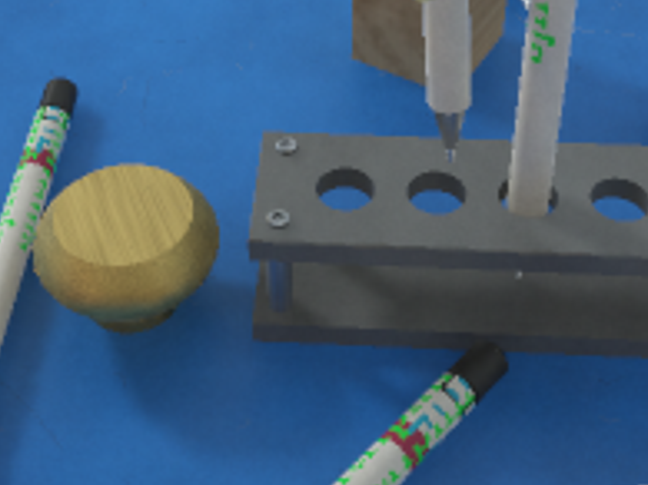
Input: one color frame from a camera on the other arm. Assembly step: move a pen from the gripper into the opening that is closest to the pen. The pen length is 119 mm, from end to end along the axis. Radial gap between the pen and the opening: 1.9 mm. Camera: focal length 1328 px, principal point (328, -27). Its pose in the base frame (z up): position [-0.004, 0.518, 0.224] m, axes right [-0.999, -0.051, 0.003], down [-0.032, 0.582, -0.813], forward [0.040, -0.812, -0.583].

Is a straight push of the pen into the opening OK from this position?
Not yet. Swing the pen's tail end 5° right and 3° towards the camera, pivoting on its lower end. Shift the pen 2 mm left. Then slide it straight in.
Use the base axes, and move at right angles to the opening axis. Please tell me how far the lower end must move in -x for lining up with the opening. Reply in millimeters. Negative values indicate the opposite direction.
-2
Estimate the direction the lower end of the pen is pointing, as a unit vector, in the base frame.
[-0.08, 0.06, -0.99]
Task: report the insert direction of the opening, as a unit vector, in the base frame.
[0.00, 0.00, -1.00]
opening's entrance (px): (436, 192)
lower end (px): (451, 160)
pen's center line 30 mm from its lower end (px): (447, 36)
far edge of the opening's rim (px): (438, 171)
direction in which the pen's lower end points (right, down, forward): [0.07, 0.85, 0.53]
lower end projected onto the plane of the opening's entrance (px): (448, 196)
